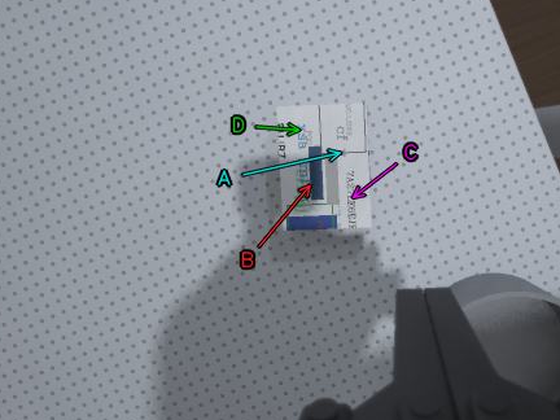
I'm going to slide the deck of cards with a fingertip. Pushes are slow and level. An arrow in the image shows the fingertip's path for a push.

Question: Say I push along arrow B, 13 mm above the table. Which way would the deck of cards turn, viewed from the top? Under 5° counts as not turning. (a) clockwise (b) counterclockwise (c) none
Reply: b
